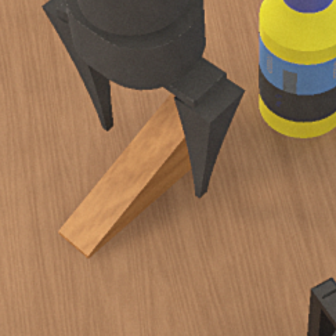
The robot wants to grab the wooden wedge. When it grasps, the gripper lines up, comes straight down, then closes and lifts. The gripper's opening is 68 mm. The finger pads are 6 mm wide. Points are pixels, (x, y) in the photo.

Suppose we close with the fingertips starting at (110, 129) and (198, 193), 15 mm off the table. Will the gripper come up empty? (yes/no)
no
